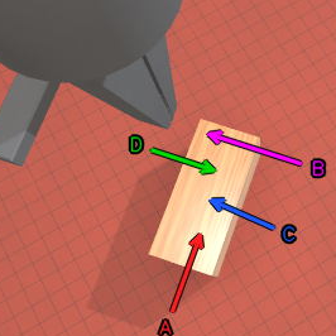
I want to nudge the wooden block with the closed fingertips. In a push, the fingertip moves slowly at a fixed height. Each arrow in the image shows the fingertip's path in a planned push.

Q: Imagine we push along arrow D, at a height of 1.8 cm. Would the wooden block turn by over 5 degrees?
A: Yes.
